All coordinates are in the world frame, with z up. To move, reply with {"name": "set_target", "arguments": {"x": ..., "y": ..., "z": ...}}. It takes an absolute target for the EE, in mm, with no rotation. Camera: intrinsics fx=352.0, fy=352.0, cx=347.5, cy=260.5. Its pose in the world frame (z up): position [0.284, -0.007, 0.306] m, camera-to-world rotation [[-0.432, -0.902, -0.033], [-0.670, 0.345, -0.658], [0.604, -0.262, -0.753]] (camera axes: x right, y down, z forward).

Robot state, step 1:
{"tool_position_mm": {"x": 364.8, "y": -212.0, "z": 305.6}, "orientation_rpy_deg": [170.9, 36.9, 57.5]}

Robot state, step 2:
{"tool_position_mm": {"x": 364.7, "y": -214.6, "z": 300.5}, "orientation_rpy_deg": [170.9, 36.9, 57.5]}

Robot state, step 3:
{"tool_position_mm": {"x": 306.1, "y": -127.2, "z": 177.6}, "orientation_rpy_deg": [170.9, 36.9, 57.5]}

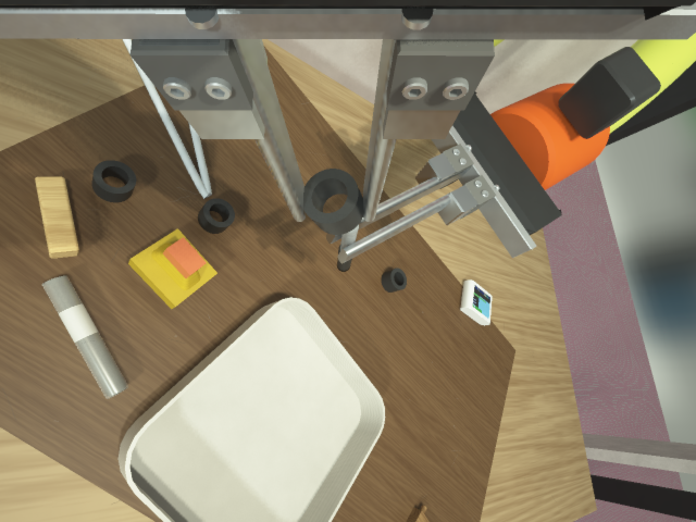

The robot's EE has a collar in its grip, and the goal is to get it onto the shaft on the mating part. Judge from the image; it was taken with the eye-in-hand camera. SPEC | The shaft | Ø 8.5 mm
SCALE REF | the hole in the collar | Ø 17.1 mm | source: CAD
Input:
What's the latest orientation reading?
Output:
[170.9, 36.9, 57.5]
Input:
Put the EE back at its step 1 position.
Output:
{"name": "set_target", "arguments": {"x": 364.8, "y": -212.0, "z": 305.6}}
